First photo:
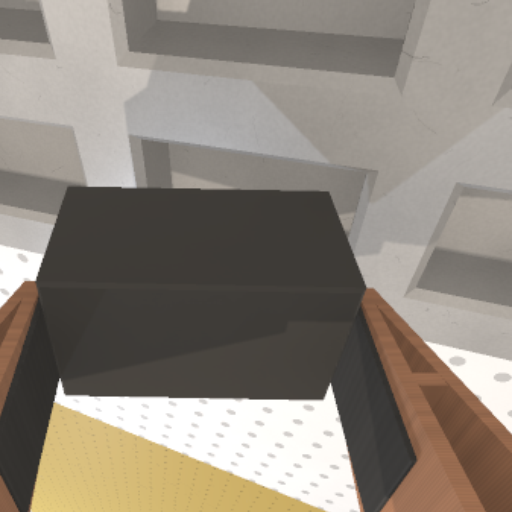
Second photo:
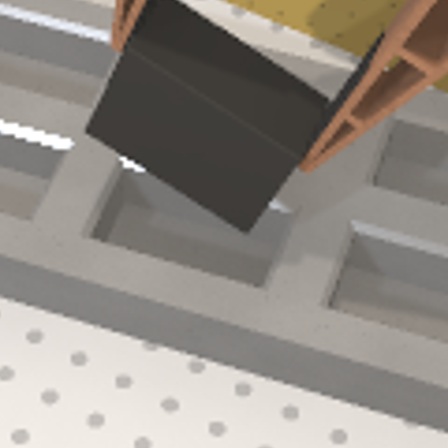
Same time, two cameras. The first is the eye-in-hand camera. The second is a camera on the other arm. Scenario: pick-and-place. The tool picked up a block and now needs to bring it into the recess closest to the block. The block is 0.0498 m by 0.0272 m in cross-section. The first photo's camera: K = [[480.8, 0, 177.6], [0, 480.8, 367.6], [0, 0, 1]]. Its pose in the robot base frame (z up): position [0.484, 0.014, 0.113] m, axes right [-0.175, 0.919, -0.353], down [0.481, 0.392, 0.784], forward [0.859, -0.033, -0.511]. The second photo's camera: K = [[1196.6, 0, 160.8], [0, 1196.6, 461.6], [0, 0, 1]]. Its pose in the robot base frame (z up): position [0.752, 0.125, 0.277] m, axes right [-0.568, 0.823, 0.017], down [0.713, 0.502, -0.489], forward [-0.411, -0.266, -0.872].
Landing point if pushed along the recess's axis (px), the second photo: (181, 203)
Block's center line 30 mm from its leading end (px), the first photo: (197, 349)
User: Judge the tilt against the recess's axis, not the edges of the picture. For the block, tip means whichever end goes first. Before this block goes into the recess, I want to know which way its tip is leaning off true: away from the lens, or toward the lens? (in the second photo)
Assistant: Toward the lens
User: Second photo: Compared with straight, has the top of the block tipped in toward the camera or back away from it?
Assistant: It has tipped 2 degrees back away from the camera.
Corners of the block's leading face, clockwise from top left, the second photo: (123, 78), (274, 175), (244, 233), (85, 133)
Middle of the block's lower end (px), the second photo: (183, 155)
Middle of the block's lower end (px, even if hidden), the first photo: (195, 247)
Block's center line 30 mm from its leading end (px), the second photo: (232, 74)
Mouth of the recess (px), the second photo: (191, 220)
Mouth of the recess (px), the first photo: (241, 213)
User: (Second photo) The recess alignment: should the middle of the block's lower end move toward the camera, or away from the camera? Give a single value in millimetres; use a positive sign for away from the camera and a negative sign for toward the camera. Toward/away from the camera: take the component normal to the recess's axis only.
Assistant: -5.8
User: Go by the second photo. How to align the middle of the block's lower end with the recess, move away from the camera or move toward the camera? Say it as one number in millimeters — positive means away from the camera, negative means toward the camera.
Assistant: -5.8
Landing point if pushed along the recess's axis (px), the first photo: (222, 193)
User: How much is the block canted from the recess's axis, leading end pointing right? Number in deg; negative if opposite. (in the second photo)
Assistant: -22
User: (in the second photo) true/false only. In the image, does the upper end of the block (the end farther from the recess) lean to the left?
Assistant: false
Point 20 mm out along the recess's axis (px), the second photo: (194, 169)
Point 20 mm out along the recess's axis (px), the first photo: (215, 270)
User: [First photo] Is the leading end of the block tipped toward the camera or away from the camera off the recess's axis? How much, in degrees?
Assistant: Away, 15°
